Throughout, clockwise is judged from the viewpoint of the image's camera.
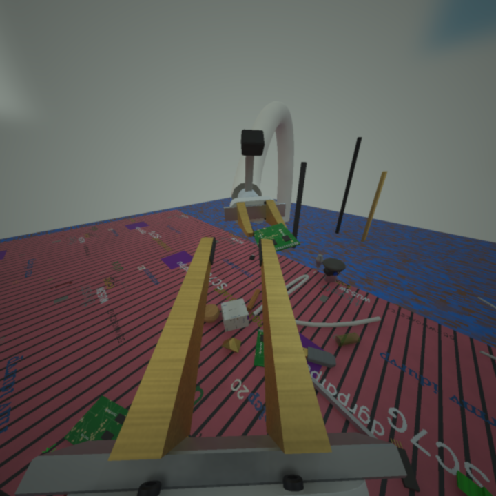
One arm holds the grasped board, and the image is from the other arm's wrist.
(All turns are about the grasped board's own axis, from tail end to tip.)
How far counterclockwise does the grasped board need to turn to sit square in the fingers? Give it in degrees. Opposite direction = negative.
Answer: -12
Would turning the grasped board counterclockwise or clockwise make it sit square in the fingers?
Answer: clockwise
